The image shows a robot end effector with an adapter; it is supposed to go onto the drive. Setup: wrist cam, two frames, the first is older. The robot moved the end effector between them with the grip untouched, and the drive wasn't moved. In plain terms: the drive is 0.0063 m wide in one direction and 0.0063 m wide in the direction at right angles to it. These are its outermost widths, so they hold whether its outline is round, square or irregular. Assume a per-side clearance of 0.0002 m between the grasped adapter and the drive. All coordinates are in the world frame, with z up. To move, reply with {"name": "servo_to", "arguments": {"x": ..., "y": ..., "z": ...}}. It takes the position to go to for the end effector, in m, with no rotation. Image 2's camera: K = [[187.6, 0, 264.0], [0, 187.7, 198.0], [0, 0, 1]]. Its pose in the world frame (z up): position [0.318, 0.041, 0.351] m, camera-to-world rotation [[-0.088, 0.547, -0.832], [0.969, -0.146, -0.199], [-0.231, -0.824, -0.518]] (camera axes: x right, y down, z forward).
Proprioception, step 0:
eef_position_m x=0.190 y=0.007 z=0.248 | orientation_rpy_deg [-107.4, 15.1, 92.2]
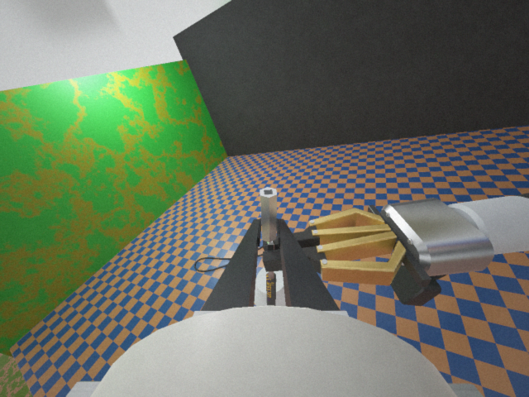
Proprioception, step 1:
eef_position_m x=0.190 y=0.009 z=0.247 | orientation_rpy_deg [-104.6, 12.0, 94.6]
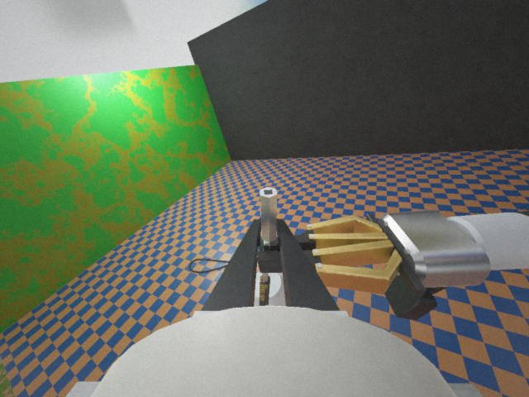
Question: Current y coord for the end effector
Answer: 0.009 m

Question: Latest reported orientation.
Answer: [-104.6, 12.0, 94.6]

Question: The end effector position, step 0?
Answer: x=0.190 y=0.007 z=0.248
